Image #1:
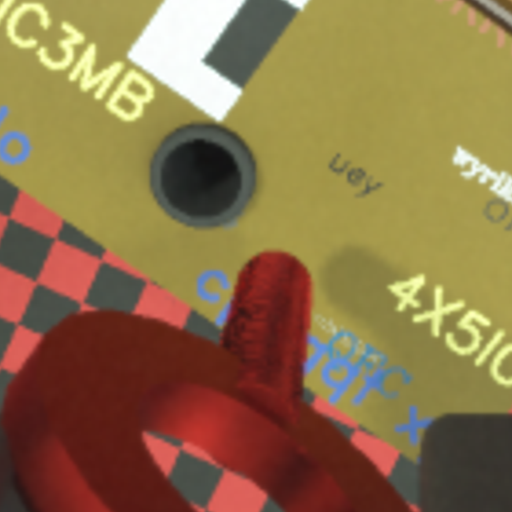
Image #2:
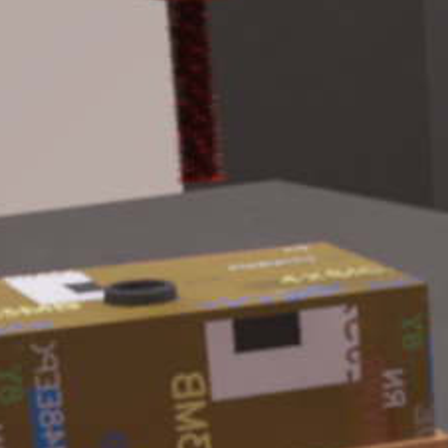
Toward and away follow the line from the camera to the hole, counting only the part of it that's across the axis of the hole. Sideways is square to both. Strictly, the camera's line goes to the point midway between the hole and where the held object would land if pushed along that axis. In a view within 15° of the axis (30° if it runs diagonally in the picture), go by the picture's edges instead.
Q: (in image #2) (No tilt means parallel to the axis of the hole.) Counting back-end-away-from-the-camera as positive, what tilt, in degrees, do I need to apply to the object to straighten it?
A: -4 degrees

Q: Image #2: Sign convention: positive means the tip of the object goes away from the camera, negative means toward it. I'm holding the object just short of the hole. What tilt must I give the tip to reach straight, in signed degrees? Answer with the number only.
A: 4

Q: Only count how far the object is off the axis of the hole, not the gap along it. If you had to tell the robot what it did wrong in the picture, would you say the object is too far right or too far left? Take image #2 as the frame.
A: I'd say it's too far right.

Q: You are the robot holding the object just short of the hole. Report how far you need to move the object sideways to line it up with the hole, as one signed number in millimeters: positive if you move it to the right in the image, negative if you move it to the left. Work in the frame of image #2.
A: -11 mm

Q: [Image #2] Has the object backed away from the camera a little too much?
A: Yes

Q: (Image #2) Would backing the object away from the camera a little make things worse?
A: Yes

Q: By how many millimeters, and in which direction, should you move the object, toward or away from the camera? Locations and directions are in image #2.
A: 4 mm toward the camera
